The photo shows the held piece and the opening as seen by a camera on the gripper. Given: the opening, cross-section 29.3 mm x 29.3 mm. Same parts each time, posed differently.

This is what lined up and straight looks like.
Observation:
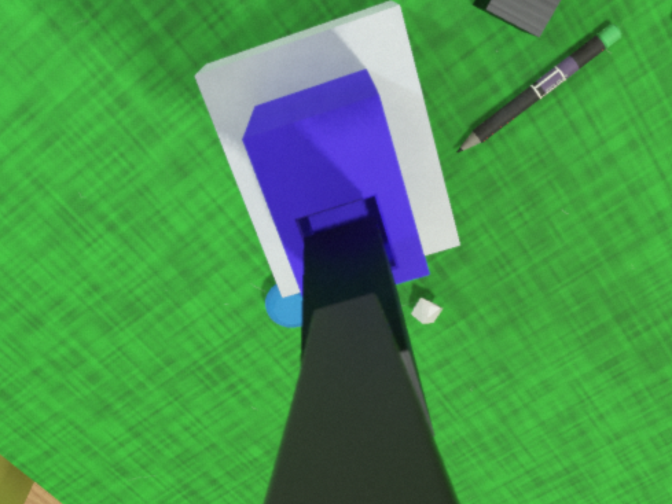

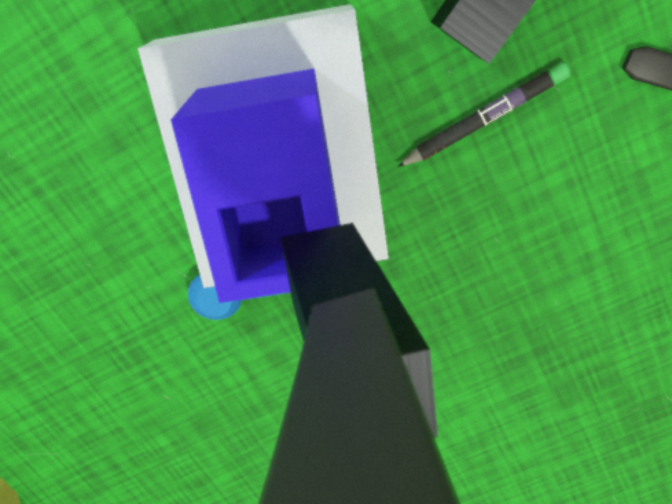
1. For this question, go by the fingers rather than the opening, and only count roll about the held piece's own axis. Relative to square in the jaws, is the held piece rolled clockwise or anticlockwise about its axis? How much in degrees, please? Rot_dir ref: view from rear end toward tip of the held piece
clockwise, 9°
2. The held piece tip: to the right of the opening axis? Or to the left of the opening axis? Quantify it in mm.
right, 19.8 mm
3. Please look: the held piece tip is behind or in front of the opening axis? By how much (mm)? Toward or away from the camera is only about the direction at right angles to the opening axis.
behind, 2.5 mm
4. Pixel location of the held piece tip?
(322, 263)
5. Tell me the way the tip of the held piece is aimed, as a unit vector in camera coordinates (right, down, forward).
[-0.16, -0.41, 0.90]

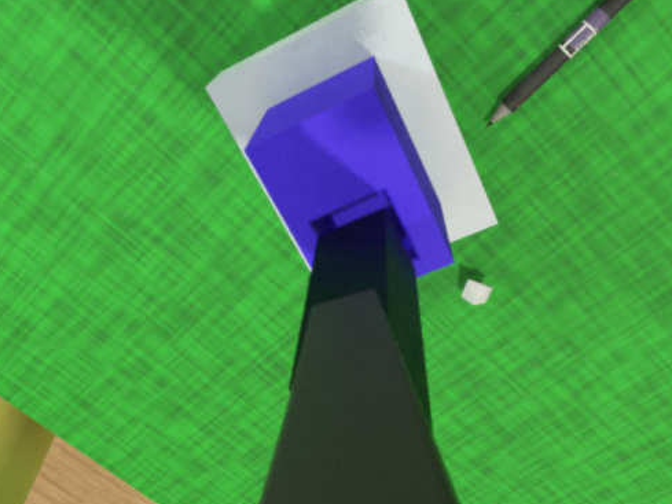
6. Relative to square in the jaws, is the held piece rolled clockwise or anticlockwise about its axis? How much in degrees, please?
anticlockwise, 9°
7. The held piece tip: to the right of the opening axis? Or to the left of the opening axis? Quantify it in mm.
right, 0.8 mm
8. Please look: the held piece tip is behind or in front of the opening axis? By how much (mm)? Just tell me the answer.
in front, 0.4 mm
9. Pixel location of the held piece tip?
(366, 252)
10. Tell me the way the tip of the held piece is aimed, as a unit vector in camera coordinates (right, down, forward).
[0.08, -0.47, 0.88]

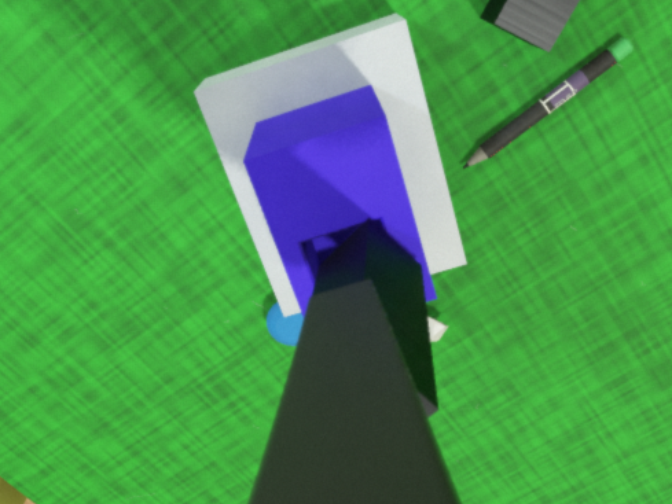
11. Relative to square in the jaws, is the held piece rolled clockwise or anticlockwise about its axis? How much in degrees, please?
anticlockwise, 30°
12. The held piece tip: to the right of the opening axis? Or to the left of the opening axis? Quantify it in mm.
right, 6.3 mm
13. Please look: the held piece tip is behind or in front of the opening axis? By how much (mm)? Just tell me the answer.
in front, 0.9 mm
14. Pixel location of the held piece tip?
(369, 265)
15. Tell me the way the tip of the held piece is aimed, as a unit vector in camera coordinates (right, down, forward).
[0.09, -0.40, 0.91]

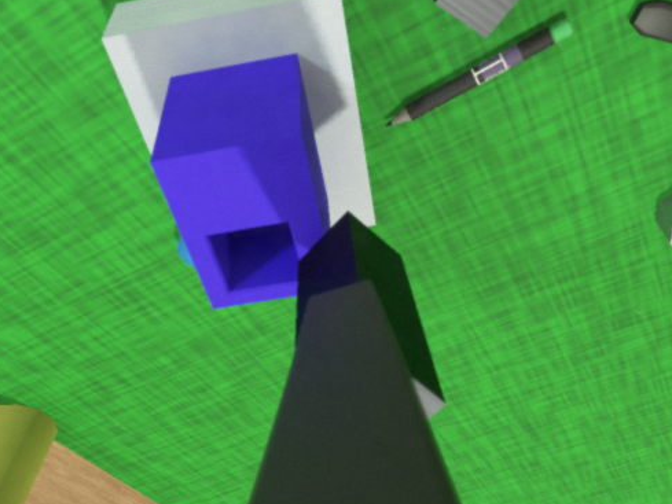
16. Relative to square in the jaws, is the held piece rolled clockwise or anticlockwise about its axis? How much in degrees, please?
anticlockwise, 30°
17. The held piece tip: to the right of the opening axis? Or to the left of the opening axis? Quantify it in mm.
right, 33.1 mm
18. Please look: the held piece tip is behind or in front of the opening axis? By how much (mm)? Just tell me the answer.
in front, 6.7 mm
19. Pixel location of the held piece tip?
(349, 258)
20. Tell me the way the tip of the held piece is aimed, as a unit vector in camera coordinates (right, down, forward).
[-0.01, -0.43, 0.90]

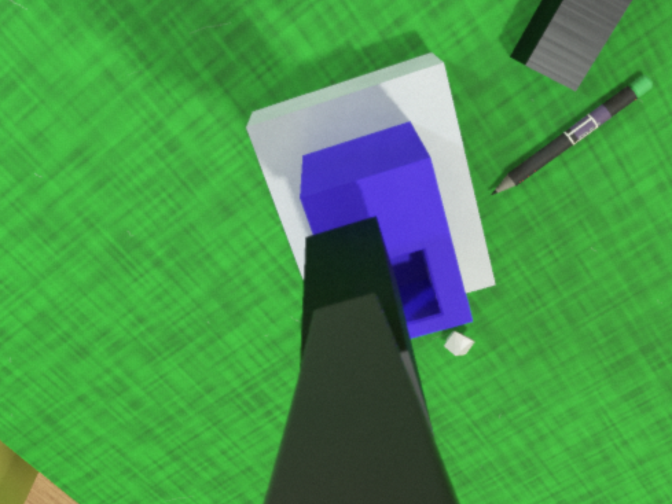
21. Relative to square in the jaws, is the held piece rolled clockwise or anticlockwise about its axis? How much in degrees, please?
0°
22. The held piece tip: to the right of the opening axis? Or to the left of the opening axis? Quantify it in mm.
left, 14.0 mm
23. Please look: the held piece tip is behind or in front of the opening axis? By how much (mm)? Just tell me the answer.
in front, 26.0 mm
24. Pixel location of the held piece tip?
(351, 258)
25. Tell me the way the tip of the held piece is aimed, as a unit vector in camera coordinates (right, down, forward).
[-0.01, -0.44, 0.90]

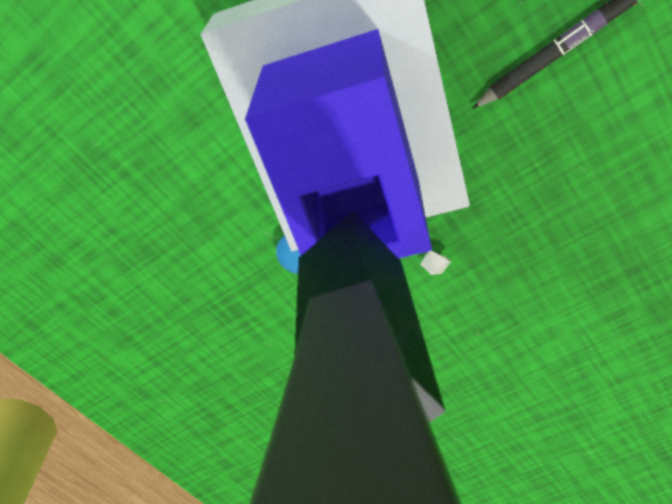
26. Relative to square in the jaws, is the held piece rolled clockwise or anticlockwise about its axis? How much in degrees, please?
anticlockwise, 25°
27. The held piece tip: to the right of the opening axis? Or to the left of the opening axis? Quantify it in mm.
left, 0.3 mm
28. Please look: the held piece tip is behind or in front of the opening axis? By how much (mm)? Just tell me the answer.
behind, 3.9 mm
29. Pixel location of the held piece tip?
(349, 259)
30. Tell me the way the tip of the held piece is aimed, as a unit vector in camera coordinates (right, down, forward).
[-0.01, -0.43, 0.90]

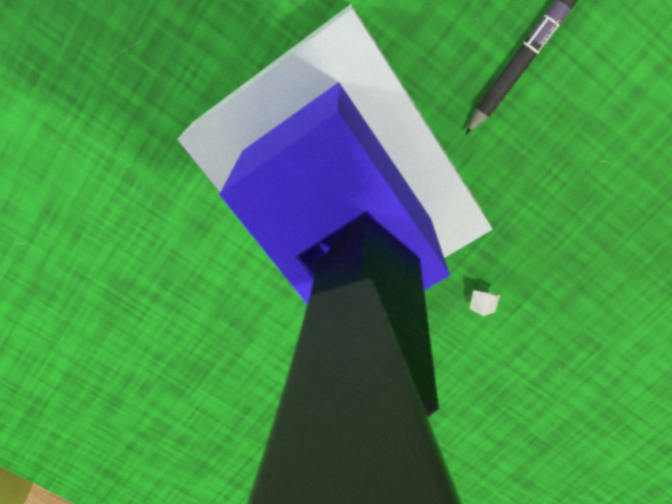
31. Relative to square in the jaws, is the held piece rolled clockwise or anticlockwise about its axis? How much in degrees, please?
anticlockwise, 32°
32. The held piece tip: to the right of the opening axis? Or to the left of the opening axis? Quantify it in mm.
right, 4.5 mm
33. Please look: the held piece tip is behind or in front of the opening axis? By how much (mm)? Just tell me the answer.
in front, 2.7 mm
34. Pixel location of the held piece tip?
(368, 260)
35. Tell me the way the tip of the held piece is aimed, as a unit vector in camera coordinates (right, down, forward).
[0.08, -0.43, 0.90]
